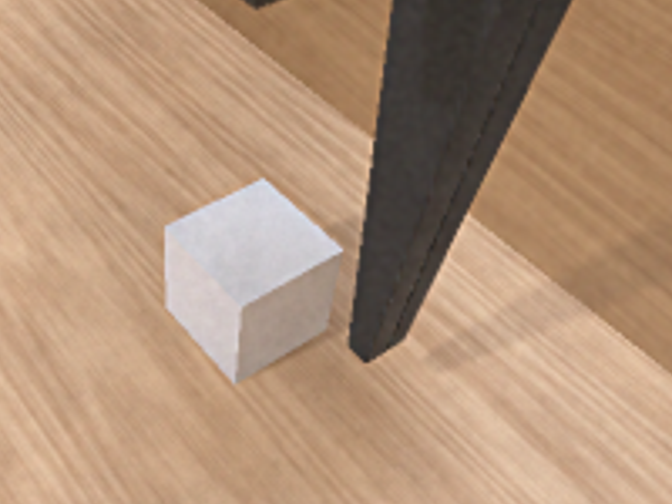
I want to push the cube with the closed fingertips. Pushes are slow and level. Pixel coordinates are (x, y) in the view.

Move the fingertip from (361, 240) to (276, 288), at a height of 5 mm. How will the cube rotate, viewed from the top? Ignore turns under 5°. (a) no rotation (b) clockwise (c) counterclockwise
a
